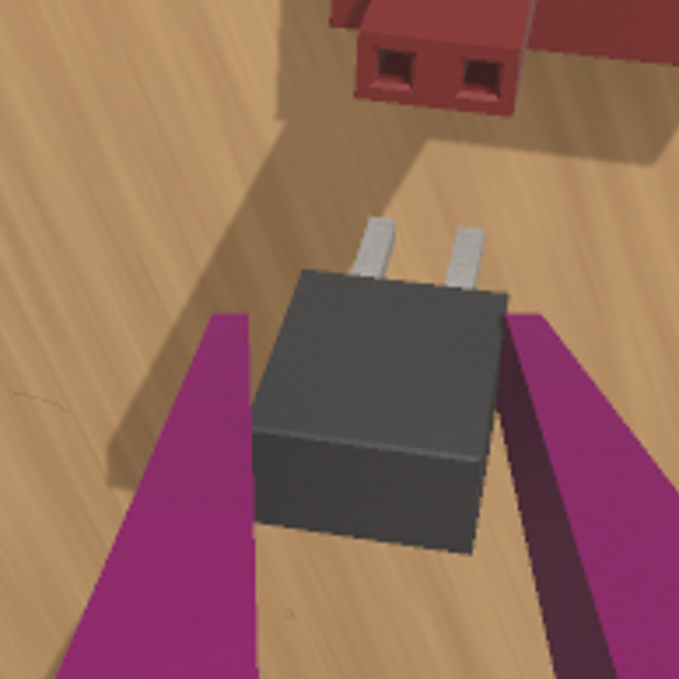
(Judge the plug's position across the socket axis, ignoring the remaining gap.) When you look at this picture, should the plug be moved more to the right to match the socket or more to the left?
left

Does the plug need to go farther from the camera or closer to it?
Closer to the camera, by 11 mm.
